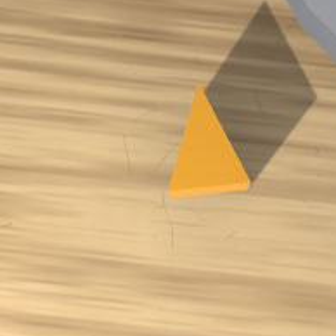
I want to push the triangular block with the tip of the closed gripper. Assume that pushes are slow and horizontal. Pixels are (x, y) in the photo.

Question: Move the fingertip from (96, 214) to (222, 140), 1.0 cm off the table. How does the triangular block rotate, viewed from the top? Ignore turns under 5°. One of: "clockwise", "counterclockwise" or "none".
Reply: none
